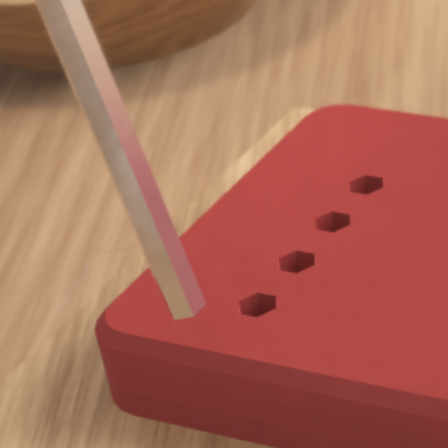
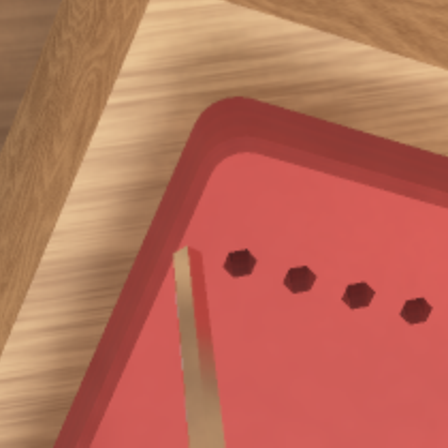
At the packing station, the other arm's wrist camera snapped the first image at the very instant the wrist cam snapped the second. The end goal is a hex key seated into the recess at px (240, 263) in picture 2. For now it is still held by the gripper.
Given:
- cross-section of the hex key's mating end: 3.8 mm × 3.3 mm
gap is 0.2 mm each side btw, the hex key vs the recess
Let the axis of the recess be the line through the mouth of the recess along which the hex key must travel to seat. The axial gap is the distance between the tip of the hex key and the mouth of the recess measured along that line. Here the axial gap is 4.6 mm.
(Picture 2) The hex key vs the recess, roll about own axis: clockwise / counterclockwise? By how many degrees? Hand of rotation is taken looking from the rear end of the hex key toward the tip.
counterclockwise, 22°
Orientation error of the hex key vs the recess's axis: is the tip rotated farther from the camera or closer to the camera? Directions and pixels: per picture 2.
farther
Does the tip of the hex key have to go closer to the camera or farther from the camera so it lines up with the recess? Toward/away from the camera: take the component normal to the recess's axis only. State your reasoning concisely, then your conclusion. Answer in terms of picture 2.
Picture 2: tip at (187, 259), recess at (240, 263)
Picture 1: tip at (188, 309), recess at (257, 304)
Let g be the gap along the axis, d the offset away from picture 2's camera, and s the offset to the right in picture 2
s ≈ -6.0 mm
In picture 2 it looks -1.4 mm out along the axis: 0.64 g + 0.77 d + 0.02 s = -1.4
In picture 1 it looks 0.9 mm out along the axis: 0.82 g - 0.08 d + 0.56 s = 0.9
Solving: g = 4.7 mm, d = -5.5 mm
Answer: farther
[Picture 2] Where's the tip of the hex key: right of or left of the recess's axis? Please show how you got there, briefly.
Tip at (187, 259), recess at (240, 263)
Gap along the axis ≈ 4.6 mm
Pushed straight in, it lands at (184, 233)
Its miss has a component of 50.8 px left
Scale that way ≈ 8.44 px/mm
Offset = 50.8 / 8.44 = 6.0 mm
Answer: left
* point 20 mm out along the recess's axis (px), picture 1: (223, 130)
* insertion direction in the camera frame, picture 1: [0.06, 0.87, 0.50]
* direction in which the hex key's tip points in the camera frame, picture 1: [0.21, 0.84, 0.50]
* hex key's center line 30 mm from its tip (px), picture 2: (205, 440)
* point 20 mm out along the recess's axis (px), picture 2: (261, 395)
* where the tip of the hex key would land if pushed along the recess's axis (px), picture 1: (196, 348)
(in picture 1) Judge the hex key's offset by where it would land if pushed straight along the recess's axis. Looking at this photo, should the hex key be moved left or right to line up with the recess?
It should be moved right.
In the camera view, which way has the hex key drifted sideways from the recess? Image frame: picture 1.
To the left
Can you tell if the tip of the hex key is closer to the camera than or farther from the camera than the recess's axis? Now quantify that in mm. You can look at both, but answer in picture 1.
closer, 5.0 mm
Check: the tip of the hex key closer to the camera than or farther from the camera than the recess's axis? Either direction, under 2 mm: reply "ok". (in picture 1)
closer
